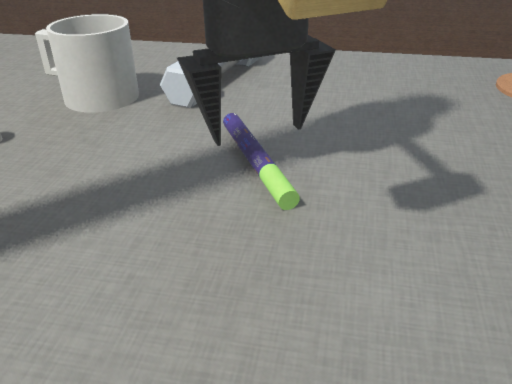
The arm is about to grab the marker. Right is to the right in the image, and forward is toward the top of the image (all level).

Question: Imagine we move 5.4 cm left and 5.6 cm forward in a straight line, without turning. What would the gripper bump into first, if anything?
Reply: Nothing
